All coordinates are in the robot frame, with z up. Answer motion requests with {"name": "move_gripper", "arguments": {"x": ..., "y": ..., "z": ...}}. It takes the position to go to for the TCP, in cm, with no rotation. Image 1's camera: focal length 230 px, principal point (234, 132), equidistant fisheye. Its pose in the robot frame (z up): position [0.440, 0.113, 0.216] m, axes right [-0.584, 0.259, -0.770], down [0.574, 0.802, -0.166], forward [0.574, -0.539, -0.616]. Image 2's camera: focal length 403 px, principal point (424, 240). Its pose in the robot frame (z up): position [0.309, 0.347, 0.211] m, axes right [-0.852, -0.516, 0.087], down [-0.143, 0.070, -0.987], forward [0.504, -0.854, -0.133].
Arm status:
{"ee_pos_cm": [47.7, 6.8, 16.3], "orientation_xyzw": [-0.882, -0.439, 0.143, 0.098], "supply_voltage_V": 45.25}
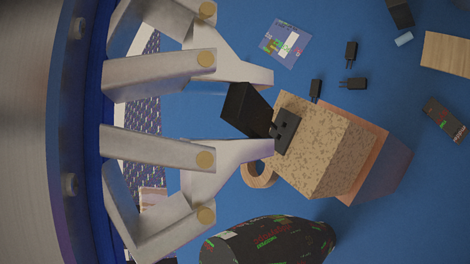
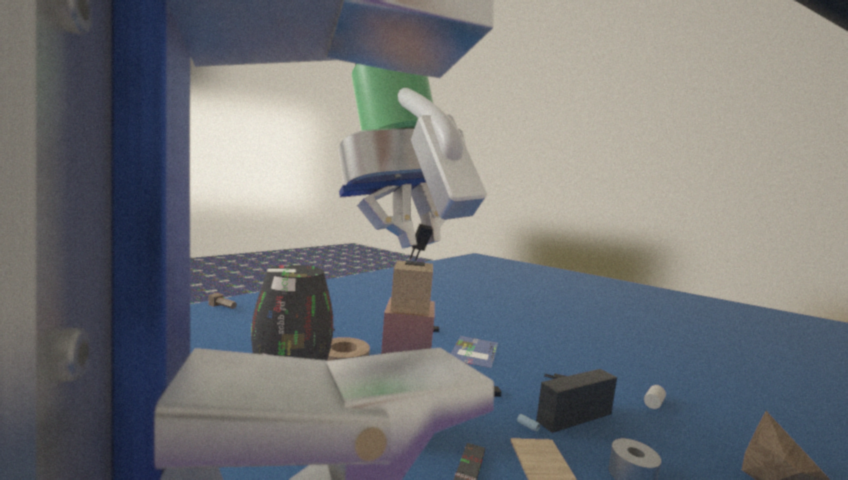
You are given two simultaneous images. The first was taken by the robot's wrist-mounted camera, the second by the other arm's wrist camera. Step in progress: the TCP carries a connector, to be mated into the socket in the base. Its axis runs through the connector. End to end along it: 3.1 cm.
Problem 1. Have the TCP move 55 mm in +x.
{"name": "move_gripper", "arguments": {"x": 53.2, "y": 6.8, "z": 16.3}}

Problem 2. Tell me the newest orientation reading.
[-0.882, -0.439, 0.143, 0.098]

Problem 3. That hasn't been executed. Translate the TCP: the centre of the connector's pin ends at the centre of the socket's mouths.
{"name": "move_gripper", "arguments": {"x": 47.5, "y": 6.7, "z": 16.1}}
